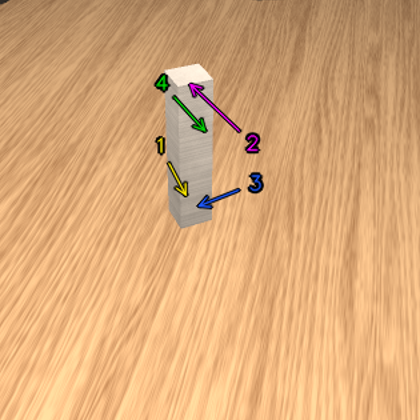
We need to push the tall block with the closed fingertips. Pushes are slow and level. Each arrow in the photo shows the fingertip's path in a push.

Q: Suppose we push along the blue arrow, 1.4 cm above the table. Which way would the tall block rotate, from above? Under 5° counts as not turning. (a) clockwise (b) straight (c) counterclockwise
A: a
